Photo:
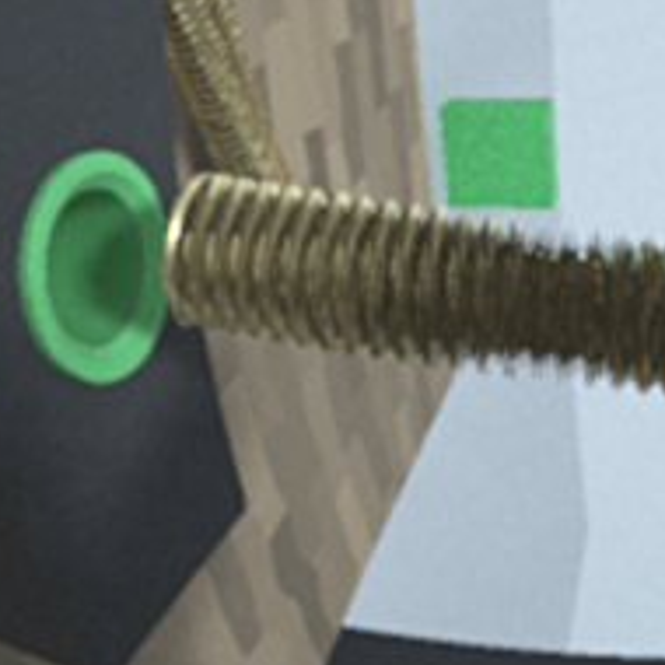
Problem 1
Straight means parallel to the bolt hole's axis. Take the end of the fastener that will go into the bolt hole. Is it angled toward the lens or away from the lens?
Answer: Toward the lens
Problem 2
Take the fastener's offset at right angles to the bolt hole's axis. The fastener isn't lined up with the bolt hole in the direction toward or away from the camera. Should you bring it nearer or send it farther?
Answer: Nearer
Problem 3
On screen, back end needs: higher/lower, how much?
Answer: Higher, 6°
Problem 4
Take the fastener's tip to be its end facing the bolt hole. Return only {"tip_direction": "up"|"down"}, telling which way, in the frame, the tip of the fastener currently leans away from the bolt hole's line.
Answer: {"tip_direction": "up"}
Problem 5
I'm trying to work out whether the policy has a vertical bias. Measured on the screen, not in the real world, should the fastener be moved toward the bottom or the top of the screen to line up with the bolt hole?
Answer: Bottom
